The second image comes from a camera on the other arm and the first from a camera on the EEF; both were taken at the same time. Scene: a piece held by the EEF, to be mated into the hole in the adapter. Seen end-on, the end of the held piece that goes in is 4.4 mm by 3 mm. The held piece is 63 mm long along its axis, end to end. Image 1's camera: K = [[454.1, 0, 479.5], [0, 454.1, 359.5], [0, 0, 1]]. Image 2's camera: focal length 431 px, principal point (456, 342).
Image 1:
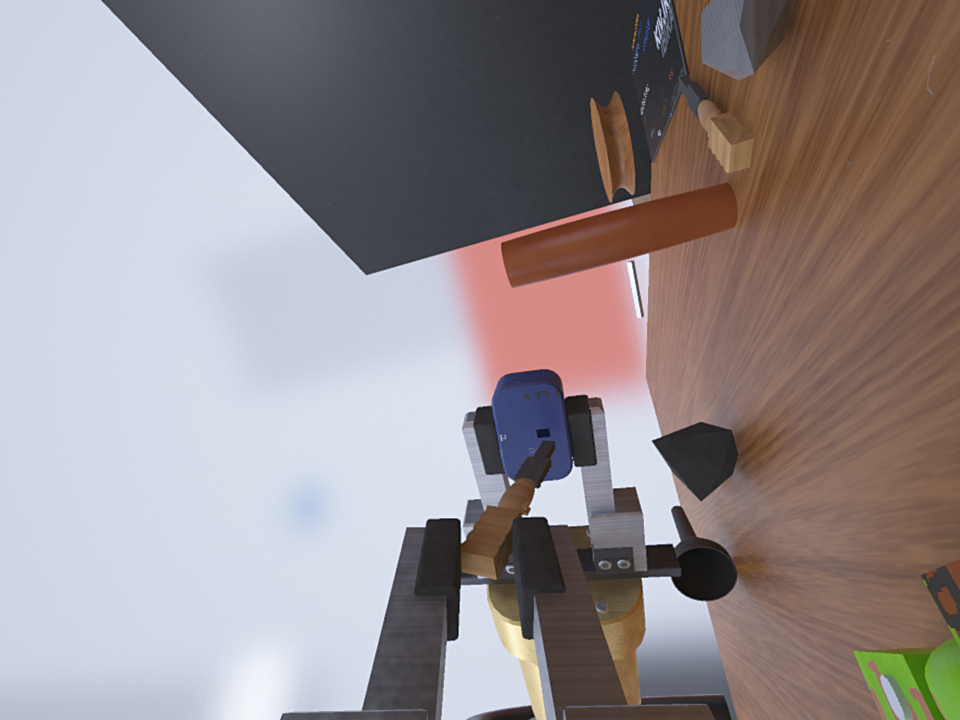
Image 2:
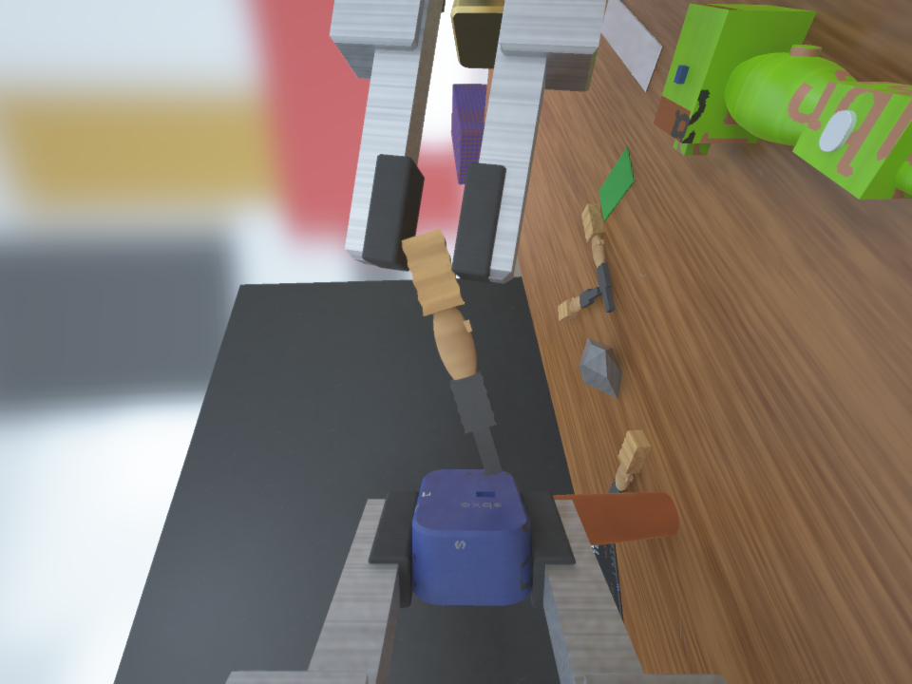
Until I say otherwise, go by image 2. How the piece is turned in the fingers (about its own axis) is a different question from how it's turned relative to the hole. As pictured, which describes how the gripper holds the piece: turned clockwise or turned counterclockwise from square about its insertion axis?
It's held turned counterclockwise from square.

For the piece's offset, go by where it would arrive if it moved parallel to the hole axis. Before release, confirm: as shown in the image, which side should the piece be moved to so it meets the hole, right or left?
Left

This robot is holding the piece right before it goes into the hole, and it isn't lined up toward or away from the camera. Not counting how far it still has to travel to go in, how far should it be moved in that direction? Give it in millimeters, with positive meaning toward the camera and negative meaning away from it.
-1.4 mm

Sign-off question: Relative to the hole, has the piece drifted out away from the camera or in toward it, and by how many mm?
In toward the camera, 1.4 mm

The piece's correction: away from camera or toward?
Away from the camera.

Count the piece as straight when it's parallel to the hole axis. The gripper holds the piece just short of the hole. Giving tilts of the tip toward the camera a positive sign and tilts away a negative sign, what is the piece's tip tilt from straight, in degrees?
-2°

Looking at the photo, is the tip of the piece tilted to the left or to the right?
To the right.
